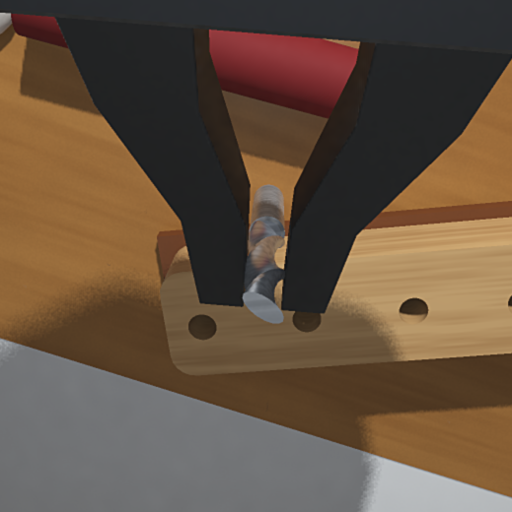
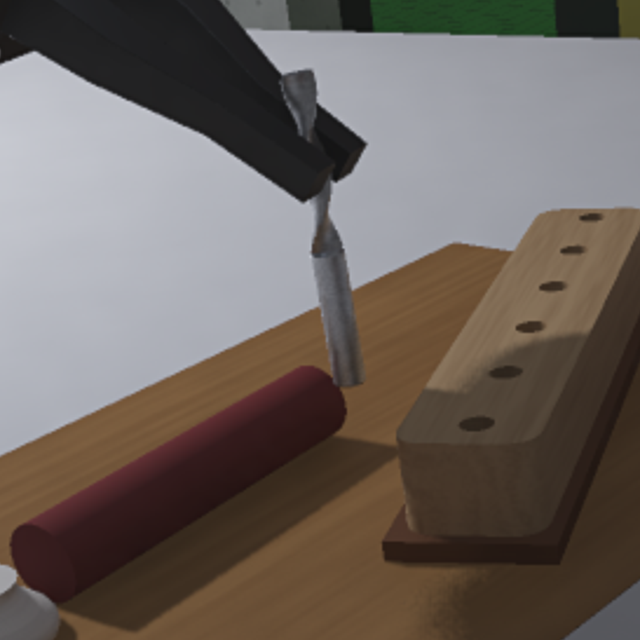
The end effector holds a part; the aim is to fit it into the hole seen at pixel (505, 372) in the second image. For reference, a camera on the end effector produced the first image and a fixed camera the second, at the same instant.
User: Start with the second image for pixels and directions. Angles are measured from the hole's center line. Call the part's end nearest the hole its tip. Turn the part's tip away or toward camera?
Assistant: away

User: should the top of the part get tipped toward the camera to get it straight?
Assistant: yes

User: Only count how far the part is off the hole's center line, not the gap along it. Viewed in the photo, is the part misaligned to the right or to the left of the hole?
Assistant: Left

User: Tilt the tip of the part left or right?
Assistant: Left

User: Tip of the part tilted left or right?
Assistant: Right
